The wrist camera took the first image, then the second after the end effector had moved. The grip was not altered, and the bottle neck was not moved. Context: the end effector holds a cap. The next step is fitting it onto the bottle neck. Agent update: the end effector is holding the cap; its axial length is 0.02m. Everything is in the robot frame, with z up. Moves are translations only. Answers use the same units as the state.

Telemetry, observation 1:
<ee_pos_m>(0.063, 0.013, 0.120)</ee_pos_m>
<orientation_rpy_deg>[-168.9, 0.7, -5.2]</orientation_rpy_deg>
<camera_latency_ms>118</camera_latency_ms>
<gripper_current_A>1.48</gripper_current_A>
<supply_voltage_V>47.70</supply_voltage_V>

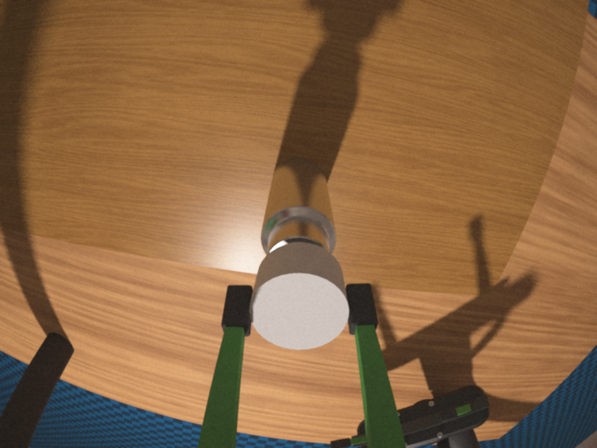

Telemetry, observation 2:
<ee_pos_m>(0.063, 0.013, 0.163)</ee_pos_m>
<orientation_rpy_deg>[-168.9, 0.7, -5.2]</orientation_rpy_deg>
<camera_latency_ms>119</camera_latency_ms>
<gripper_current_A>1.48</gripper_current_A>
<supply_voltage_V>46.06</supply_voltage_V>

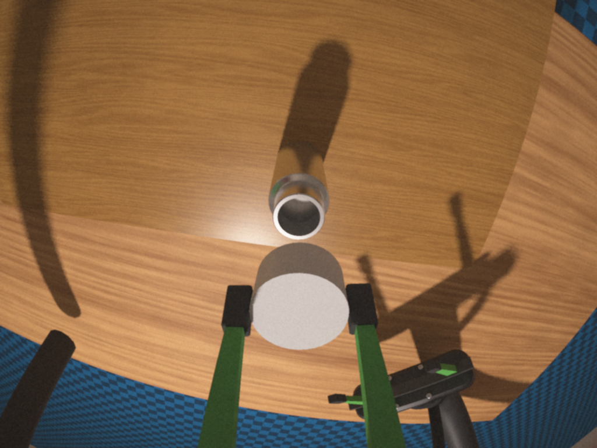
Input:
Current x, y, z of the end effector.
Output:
(0.063, 0.013, 0.163)
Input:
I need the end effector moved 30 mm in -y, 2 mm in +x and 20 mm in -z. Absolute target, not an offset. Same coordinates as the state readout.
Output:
(0.065, -0.017, 0.143)
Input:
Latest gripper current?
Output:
1.48 A
